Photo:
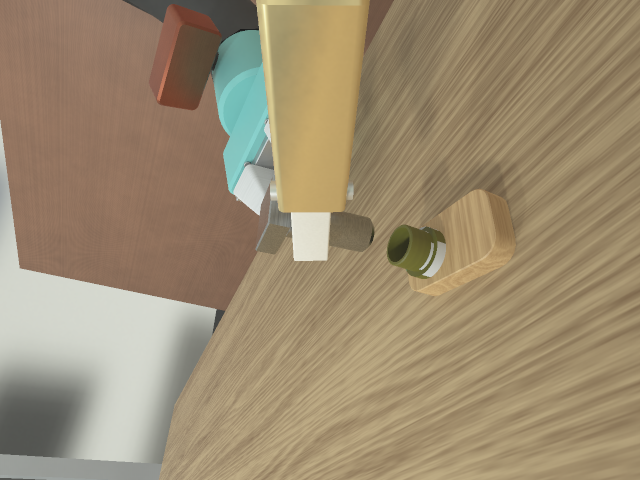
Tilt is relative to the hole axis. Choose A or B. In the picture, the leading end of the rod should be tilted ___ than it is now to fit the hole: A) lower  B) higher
A
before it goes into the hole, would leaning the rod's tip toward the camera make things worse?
yes
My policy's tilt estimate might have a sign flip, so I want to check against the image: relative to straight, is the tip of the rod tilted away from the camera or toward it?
The tip is tilted toward the camera.
